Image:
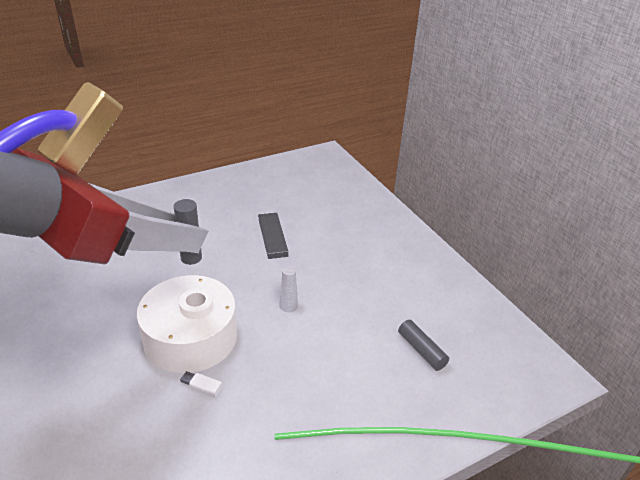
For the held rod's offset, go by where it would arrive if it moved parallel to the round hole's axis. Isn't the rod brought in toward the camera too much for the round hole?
Yes

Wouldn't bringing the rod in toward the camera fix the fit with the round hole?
No

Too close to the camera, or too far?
Too close.
